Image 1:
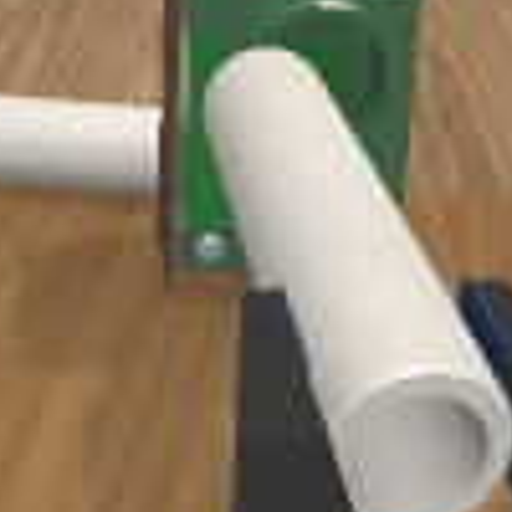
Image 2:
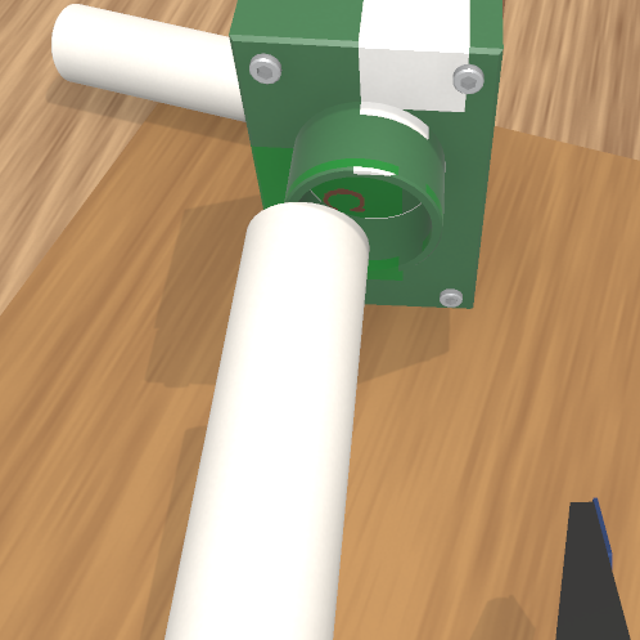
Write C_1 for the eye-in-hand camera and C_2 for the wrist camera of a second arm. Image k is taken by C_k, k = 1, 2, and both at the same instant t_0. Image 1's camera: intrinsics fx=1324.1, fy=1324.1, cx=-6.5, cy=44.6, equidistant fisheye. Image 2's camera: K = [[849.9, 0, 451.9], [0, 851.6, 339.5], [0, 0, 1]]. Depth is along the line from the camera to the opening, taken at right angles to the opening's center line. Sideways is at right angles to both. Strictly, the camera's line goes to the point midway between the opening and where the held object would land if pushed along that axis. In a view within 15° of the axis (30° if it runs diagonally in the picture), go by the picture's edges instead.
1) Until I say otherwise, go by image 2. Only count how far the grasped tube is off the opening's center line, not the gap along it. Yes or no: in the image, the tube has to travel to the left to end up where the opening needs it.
No
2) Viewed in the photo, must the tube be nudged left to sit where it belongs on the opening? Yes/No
No
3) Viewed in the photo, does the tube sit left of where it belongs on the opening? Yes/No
Yes
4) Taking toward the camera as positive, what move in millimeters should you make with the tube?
6.8 mm
